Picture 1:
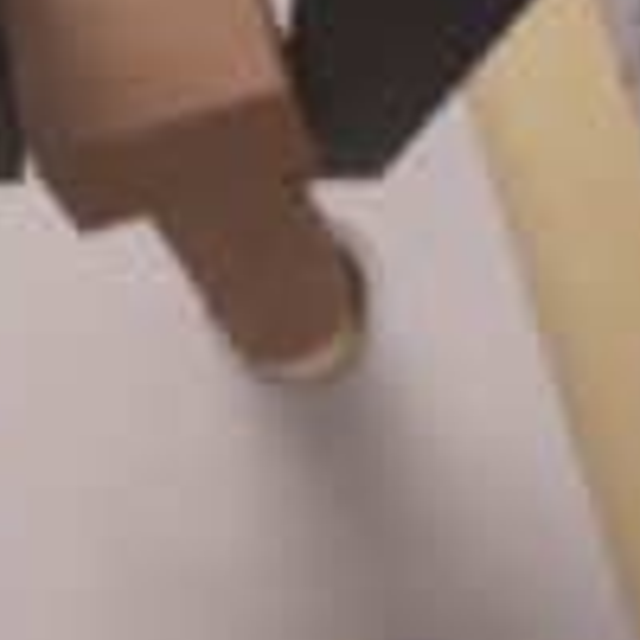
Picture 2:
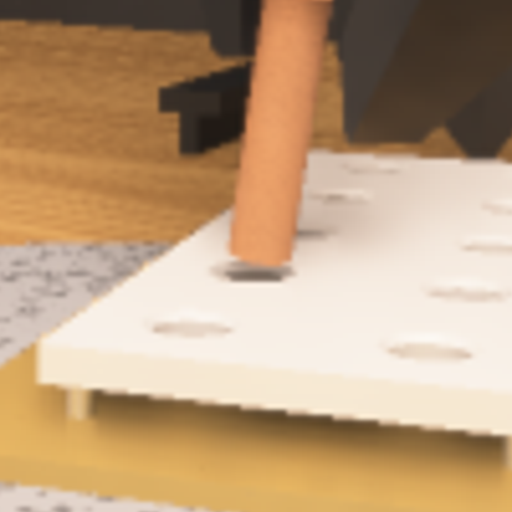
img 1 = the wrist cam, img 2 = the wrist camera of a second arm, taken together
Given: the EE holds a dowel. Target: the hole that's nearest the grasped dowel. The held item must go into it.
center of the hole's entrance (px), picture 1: [294, 296]
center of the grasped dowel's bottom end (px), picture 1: [281, 296]
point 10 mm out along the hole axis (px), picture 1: [295, 265]
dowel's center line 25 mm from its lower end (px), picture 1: [235, 210]
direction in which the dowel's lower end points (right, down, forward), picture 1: [0.21, 0.33, 0.92]
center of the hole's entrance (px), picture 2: [251, 271]
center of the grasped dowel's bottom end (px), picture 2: [259, 254]
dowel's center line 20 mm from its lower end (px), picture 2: [274, 153]
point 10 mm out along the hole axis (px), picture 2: [252, 219]
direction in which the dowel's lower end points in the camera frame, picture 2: [-0.12, 0.97, 0.22]
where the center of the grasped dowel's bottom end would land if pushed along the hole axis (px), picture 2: [259, 271]
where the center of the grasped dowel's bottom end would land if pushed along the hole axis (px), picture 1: [281, 305]
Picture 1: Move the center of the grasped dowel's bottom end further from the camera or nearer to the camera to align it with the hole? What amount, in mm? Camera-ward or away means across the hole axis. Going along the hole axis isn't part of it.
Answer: 0.9 mm further
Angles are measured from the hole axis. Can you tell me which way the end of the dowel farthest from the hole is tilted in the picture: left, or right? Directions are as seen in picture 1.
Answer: Left
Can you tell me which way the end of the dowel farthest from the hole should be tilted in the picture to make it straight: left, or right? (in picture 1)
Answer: Right
